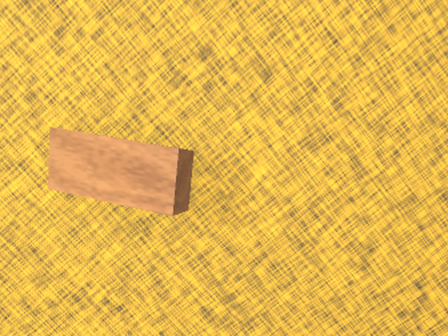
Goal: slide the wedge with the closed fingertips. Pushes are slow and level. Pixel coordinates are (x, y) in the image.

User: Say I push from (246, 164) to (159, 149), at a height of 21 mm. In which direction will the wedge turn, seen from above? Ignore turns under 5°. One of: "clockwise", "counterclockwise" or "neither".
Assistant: counterclockwise

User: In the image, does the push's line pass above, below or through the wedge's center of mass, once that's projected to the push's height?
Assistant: Above it

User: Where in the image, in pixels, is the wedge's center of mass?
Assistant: (134, 173)
